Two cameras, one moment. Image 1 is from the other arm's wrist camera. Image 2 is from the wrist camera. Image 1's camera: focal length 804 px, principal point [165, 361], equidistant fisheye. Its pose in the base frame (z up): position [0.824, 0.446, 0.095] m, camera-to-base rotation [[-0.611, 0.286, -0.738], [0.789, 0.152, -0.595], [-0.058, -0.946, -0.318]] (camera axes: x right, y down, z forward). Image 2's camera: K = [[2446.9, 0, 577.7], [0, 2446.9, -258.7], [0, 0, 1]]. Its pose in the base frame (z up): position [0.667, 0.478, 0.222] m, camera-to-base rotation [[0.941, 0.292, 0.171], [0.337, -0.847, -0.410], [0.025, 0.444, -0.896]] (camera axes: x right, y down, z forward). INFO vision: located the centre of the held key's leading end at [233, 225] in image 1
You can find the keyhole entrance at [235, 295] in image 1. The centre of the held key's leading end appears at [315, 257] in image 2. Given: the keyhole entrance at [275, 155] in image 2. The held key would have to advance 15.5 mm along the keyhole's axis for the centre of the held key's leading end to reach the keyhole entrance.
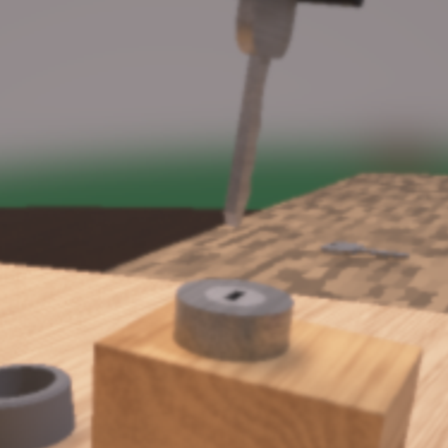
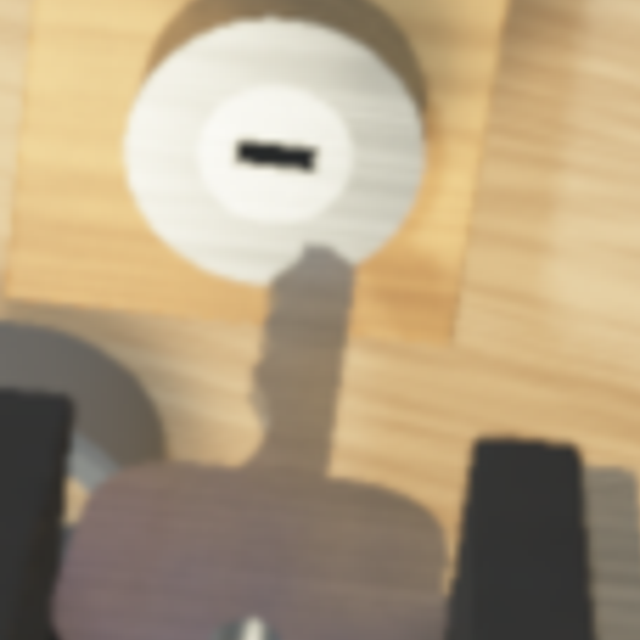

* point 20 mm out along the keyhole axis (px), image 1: [243, 200]
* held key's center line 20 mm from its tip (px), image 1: [250, 125]
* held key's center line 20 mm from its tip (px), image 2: [292, 387]
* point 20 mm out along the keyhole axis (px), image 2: [256, 282]
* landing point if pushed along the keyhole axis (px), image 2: [325, 160]
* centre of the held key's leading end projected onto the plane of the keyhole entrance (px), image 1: [227, 300]

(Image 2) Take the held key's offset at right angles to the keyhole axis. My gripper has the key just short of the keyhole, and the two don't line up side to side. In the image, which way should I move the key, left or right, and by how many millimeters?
Left, 4.2 mm

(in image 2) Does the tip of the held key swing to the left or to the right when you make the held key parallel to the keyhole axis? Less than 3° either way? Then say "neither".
neither

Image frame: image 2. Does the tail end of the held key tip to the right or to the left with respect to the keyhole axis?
left

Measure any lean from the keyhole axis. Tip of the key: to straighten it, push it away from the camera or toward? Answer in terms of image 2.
Toward

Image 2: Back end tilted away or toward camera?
toward

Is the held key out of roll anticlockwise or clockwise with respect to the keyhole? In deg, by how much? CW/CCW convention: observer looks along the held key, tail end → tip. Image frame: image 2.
1° anticlockwise

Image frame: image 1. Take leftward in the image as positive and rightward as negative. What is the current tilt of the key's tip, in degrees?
5°

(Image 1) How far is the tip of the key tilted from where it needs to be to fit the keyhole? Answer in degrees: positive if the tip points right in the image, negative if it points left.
-5°

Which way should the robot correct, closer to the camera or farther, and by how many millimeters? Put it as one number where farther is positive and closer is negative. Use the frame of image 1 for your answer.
+3.9 mm

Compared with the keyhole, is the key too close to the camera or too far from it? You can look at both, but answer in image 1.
Too close
